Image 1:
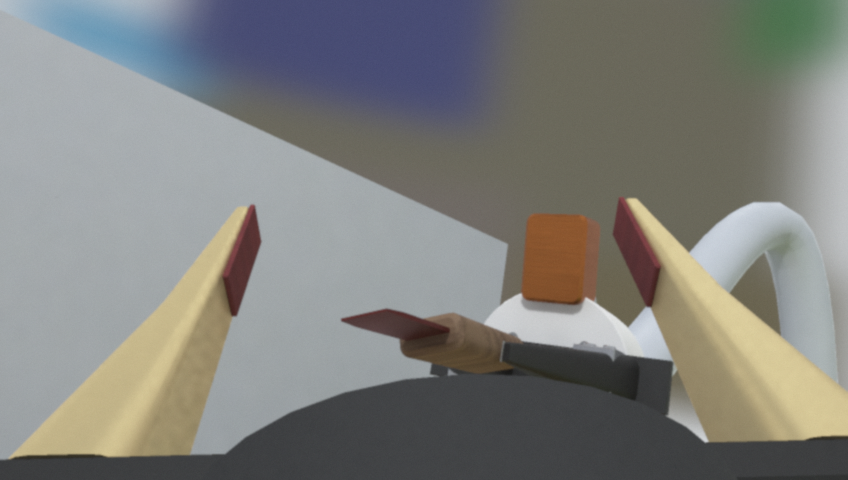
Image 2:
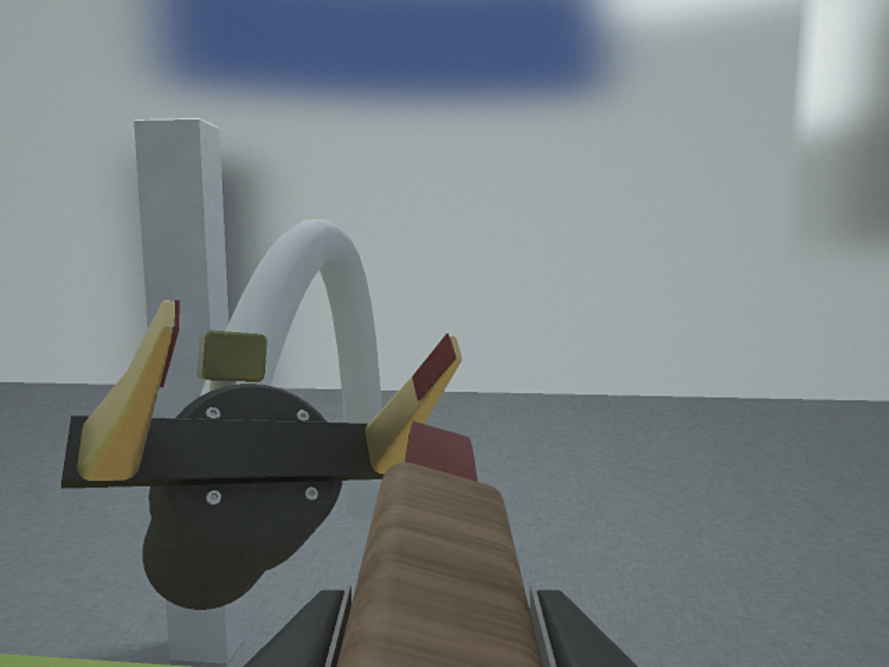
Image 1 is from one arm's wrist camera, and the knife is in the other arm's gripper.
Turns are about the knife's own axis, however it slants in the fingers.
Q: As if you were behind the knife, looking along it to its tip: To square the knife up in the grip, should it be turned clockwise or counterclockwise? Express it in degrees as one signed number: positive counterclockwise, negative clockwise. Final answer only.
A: 17
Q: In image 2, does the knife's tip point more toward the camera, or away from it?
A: Away
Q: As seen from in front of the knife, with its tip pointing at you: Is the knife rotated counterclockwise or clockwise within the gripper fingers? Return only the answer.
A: Counterclockwise
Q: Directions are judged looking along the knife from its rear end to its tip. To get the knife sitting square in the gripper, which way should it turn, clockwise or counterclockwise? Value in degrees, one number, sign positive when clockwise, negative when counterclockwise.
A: -17
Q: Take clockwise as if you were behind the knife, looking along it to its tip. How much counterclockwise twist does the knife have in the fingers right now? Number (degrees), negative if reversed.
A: -17
